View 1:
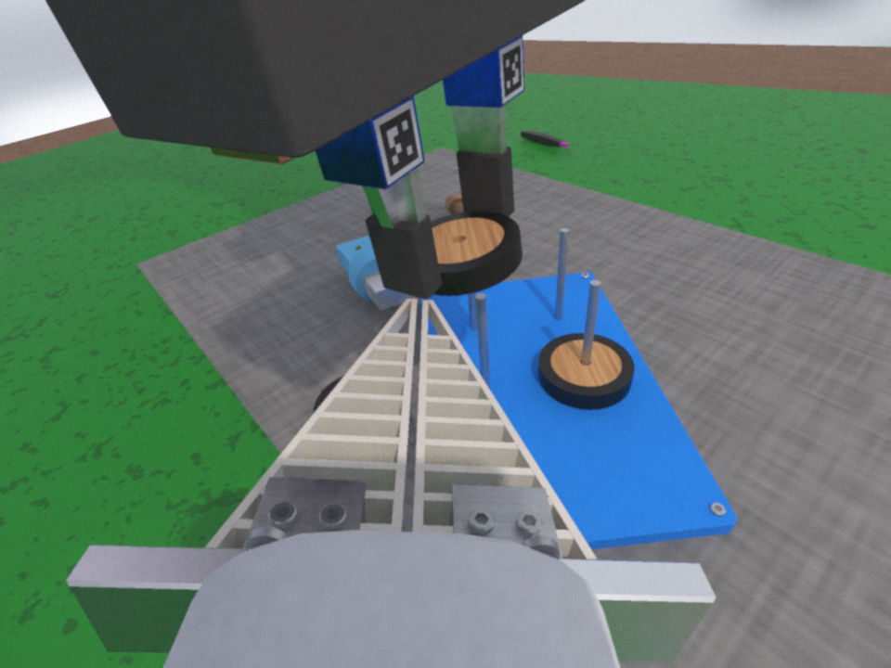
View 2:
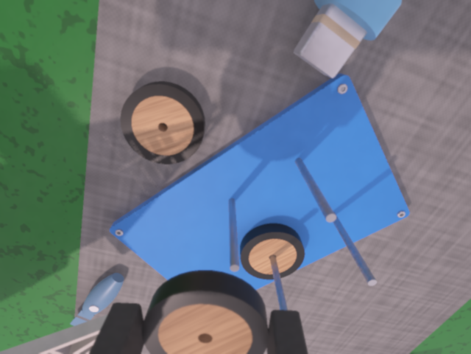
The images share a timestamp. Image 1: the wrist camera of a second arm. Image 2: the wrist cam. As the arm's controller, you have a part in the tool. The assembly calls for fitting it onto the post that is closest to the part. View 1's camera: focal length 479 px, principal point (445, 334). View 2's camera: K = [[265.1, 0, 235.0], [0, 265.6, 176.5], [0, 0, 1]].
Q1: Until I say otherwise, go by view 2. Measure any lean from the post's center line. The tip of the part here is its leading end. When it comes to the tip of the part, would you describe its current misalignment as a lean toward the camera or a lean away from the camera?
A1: Away

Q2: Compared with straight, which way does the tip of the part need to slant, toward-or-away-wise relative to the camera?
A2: Toward the camera

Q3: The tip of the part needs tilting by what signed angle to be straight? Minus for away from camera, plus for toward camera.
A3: +5°

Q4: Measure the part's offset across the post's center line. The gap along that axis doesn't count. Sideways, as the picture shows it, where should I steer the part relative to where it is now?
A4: Further right

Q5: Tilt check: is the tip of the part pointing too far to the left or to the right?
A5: right

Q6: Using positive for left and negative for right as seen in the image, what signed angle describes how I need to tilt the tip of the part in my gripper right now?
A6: 3°

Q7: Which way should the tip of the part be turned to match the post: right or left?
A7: Left
